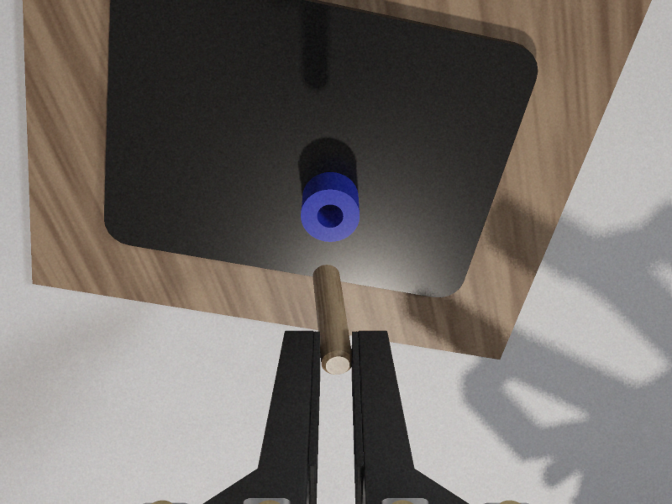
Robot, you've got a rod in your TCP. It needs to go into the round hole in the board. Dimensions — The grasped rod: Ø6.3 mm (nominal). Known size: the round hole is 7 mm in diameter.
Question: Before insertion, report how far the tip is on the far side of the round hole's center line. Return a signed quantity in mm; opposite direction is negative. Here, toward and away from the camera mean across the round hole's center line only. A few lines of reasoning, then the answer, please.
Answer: Tip at [325, 273], round hole at [330, 216]
Gap along the axis ≈ 26.0 mm
Pushed straight in, it lands at [327, 221]
Its miss has a component of 5.1 px farther from the camera
Scale that way ≈ 3.34 px/mm
Offset = 5.1 / 3.34 = 1.5 mm
So: 1.5

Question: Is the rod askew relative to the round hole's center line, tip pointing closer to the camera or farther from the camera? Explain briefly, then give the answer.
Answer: Tip at [325, 273]
30 mm back along its center line: [337, 361]
If it were straight, that would be at [323, 357]
The difference has a component of 4.7 px farther from the camera
At about 4.01 px/mm, that's 4.7 / 4.01 = 1.2 mm
Its rear end leans asin(1.2 / 30) = 2° that way, so its tip points closer to the camera
So: closer

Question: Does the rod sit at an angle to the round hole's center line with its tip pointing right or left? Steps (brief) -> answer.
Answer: Tip at [325, 273]
30 mm back along its center line: [337, 361]
If it were straight, that would be at [323, 357]
The difference has a component of 13.3 px right
At about 5.16 px/mm, that's 13.3 / 5.16 = 2.6 mm
Its rear end leans asin(2.6 / 30) = 5° that way, so its tip points left
So: left

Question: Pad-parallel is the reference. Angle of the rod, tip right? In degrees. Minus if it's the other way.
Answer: -5
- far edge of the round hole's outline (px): [329, 227]
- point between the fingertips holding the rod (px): [336, 349]
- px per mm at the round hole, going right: 3.8
